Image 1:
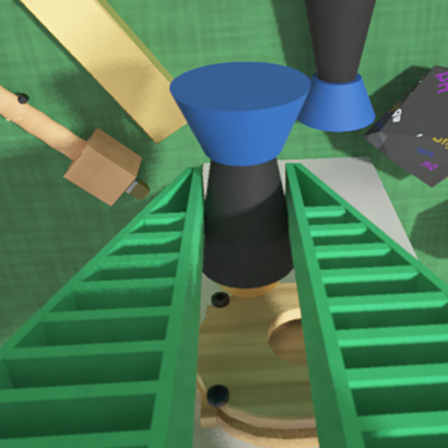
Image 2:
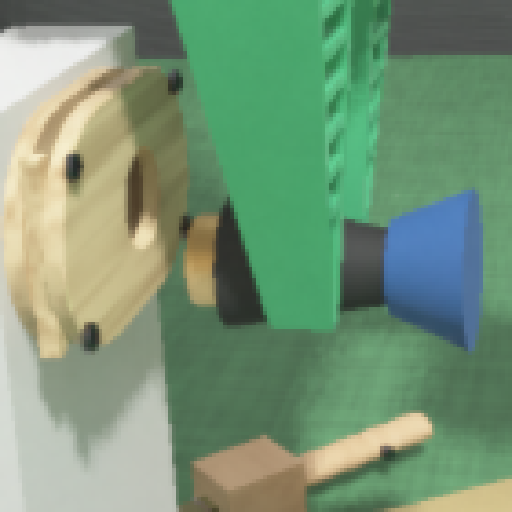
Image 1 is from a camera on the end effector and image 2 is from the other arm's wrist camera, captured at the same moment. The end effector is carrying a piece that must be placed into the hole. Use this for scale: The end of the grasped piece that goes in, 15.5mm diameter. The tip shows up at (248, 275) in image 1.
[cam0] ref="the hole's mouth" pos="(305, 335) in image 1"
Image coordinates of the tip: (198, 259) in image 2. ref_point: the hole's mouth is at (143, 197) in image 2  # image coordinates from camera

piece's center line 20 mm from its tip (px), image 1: (245, 203)
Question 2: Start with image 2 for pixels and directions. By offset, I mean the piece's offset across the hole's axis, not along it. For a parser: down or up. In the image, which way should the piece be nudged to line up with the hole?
up
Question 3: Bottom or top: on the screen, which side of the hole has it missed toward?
bottom
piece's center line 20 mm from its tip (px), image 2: (313, 263)
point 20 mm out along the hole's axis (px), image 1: (308, 261)
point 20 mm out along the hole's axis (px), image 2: (263, 200)
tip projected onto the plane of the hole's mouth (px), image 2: (173, 258)
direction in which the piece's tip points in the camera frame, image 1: [0.01, 0.86, 0.52]
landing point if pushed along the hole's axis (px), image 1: (249, 290)
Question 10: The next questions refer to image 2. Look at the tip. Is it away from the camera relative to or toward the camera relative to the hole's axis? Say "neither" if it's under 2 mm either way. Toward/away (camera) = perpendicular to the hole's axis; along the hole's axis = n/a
away
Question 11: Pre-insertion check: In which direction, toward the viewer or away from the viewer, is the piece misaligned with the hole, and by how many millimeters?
Away from the viewer, 16 mm
